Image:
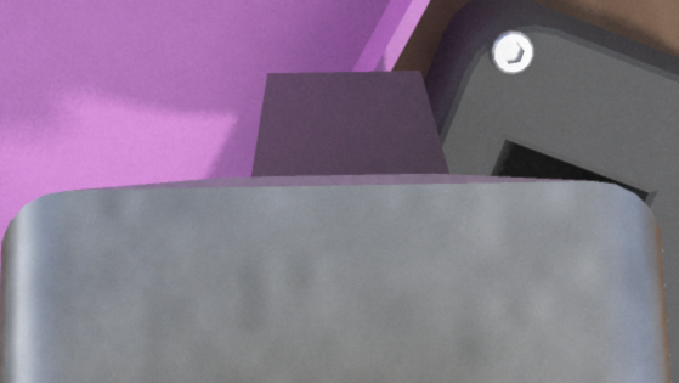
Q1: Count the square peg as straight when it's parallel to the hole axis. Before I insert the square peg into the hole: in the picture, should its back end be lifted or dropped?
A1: Lifted
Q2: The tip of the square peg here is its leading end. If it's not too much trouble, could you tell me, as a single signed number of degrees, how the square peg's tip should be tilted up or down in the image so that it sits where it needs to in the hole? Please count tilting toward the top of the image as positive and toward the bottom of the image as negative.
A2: -4°
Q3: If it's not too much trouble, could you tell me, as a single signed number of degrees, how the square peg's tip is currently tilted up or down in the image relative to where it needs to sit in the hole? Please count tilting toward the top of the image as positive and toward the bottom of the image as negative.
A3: +4°
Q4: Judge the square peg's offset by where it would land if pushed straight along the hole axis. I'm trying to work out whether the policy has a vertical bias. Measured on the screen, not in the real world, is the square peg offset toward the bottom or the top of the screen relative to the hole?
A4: Top
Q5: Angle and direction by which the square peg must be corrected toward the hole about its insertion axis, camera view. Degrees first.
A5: 21° clockwise
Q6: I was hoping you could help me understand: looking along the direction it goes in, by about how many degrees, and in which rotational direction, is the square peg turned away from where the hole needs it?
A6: 21° counterclockwise
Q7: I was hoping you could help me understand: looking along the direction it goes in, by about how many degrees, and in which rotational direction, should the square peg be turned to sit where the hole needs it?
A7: 21° clockwise
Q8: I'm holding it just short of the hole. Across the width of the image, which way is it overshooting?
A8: To the left.
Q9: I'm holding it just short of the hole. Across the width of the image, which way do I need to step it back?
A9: To the right.
